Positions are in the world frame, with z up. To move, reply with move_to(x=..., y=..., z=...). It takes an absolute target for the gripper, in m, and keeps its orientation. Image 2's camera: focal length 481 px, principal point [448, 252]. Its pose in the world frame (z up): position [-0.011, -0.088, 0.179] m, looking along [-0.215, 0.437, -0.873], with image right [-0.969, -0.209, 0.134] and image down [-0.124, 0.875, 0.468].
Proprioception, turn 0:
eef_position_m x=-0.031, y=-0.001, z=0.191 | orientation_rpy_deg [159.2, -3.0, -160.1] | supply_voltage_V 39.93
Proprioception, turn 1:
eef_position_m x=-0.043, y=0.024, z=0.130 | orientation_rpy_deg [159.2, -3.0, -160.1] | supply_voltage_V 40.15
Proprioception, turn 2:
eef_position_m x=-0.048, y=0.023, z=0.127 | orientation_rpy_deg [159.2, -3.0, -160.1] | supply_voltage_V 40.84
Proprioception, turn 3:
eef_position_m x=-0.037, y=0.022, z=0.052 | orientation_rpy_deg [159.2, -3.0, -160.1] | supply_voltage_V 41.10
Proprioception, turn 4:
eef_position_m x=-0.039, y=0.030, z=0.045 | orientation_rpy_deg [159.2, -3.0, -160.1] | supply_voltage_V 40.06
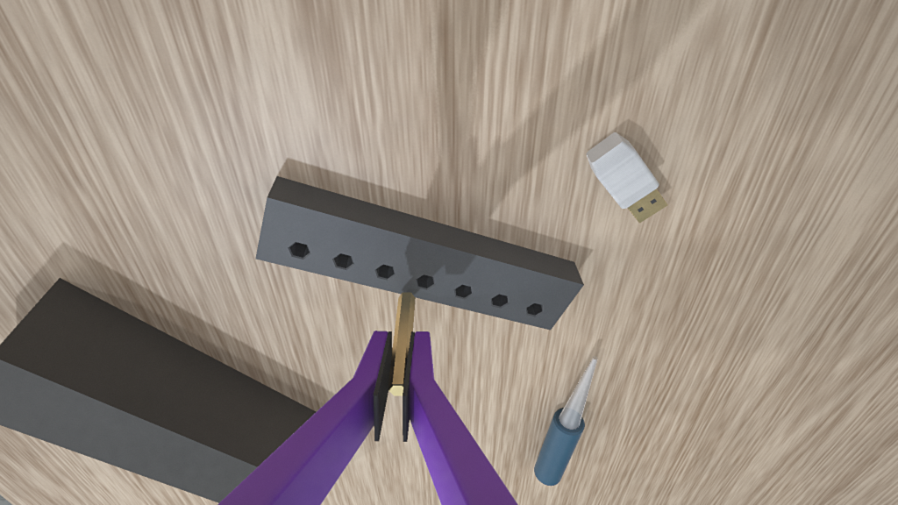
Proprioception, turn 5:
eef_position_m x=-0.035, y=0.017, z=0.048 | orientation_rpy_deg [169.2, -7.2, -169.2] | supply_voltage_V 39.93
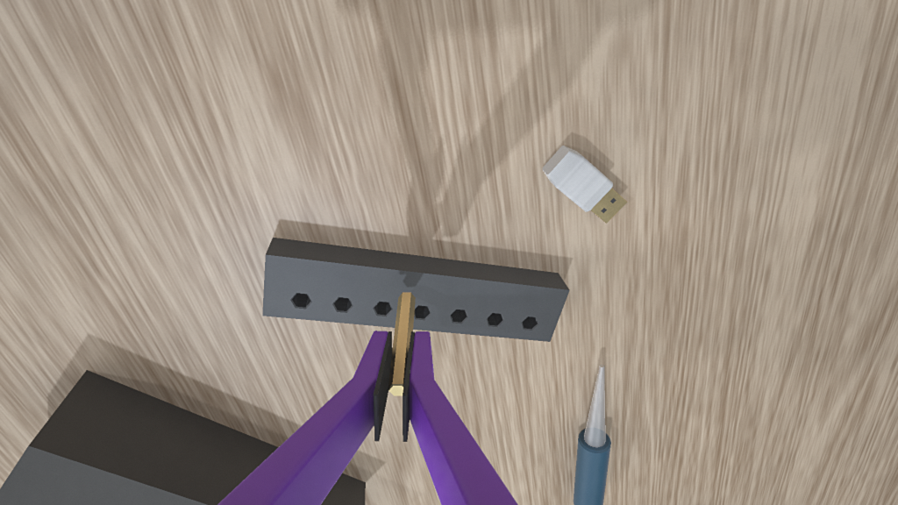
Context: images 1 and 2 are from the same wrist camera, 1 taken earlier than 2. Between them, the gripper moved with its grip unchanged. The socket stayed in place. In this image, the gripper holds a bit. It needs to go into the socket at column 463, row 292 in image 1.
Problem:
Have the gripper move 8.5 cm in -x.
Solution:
move_to(x=-0.120, y=0.017, z=0.048)
